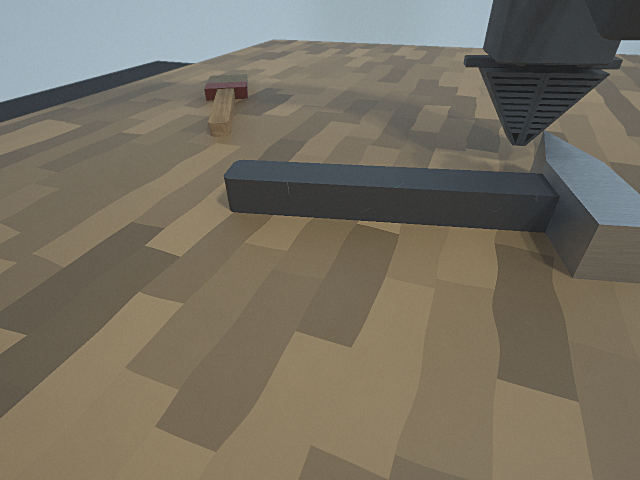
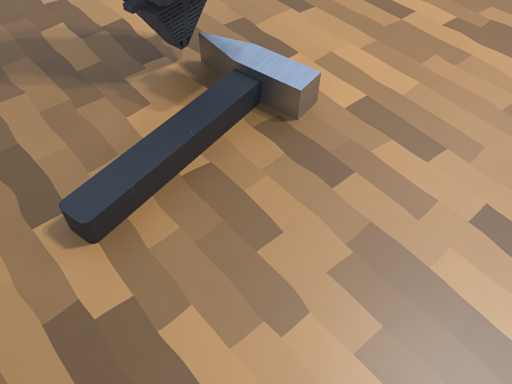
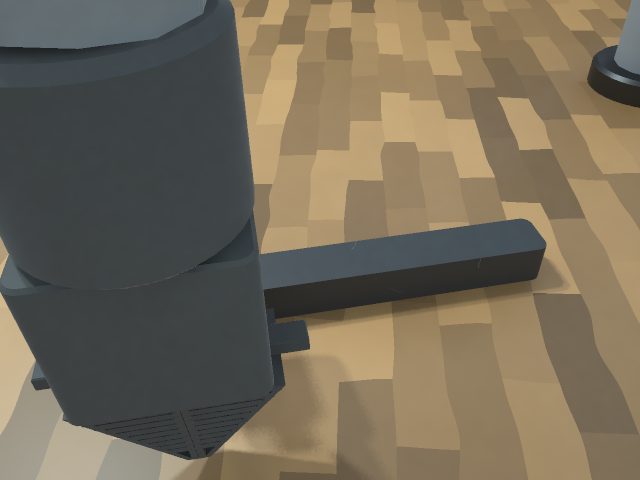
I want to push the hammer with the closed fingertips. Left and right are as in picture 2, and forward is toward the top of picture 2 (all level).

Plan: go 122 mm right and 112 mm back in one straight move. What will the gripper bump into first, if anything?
The hammer
